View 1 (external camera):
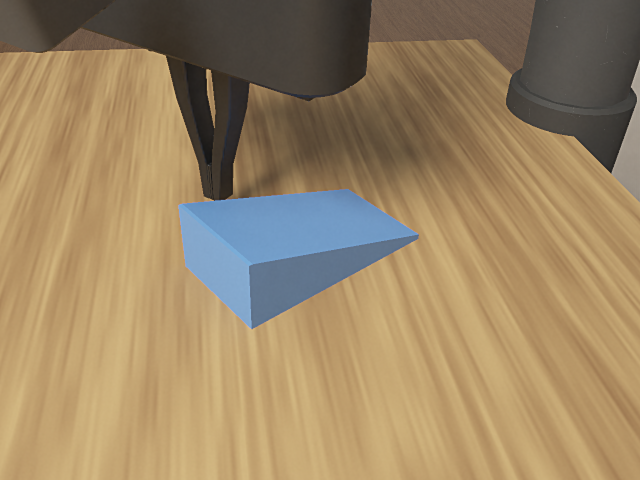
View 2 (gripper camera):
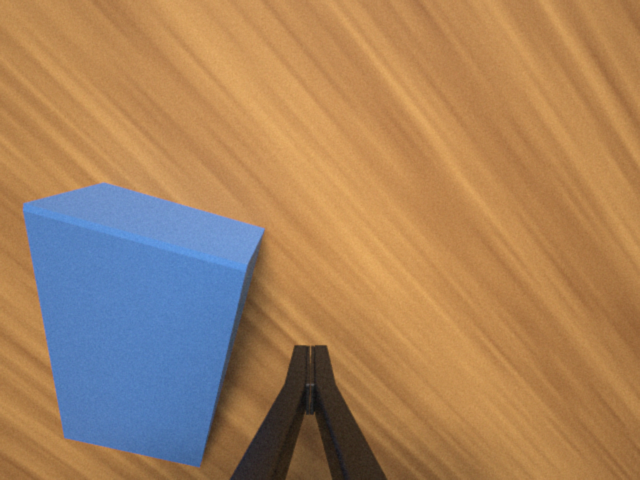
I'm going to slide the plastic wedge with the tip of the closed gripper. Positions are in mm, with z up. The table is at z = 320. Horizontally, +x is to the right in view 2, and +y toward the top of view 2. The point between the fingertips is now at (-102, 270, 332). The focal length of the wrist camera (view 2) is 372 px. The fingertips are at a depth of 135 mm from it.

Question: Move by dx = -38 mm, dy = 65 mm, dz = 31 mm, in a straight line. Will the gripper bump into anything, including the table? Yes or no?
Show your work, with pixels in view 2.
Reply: Path of the gripper's tip: (310, 358) to (143, 195)
Height above the table: 12 mm to 43 mm
After 31 mm, a finger hits the plastic wedge at (235, 310).
Answer: Yes

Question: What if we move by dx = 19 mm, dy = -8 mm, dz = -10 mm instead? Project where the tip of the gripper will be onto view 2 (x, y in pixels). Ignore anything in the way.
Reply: (359, 361)

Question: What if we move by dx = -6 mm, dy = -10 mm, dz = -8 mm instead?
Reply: (295, 368)
